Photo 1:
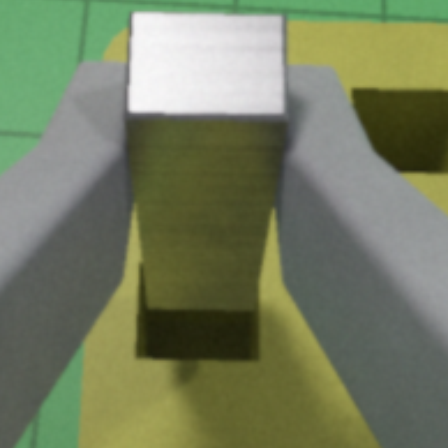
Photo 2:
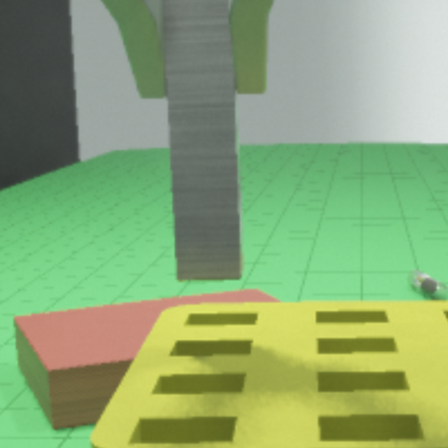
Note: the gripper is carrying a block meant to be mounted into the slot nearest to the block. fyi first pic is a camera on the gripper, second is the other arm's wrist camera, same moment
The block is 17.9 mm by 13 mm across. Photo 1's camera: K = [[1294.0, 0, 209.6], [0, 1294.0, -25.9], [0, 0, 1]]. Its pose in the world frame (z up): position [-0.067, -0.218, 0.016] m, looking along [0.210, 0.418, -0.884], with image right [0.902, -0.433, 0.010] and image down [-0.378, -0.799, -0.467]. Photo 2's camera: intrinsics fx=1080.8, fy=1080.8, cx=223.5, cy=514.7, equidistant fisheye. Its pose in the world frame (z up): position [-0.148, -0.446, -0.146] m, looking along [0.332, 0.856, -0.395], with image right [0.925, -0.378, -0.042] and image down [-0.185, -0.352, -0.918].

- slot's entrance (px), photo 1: [198, 311]
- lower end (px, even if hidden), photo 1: [201, 272]
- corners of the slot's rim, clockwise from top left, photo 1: [138, 262], [259, 264], [260, 361], [134, 359]
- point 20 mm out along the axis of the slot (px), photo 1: [198, 283]
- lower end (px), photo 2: [211, 276]
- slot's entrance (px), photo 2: [211, 347]
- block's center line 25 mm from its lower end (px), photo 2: [207, 188]
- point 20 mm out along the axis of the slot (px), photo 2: [208, 278]
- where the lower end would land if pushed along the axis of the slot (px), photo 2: [214, 345]
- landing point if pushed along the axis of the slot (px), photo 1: [201, 300]

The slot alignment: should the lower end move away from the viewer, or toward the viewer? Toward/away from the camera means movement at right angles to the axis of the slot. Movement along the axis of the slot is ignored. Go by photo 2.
toward

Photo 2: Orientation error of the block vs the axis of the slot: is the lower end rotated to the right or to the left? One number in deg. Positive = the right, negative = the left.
0
